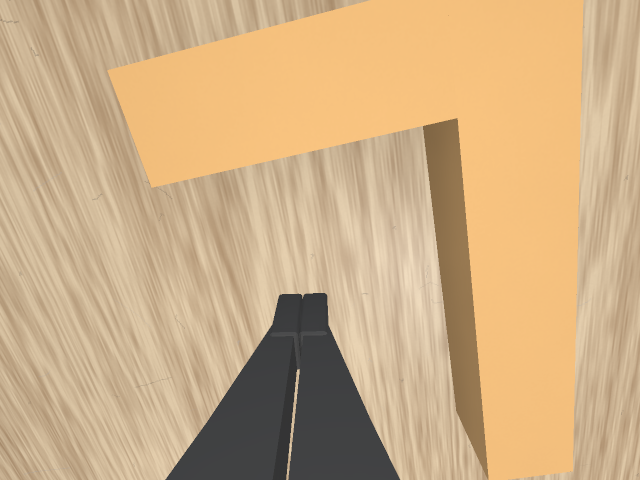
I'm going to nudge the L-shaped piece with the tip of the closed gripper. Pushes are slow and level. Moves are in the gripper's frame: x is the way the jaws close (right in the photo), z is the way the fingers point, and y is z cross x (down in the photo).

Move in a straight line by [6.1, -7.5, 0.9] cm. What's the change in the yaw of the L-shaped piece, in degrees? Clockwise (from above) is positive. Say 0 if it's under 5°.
19

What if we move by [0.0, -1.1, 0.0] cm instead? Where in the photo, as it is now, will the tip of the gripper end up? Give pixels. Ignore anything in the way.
[301, 280]

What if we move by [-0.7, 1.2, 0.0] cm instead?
[286, 341]

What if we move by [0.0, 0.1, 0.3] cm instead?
[304, 307]
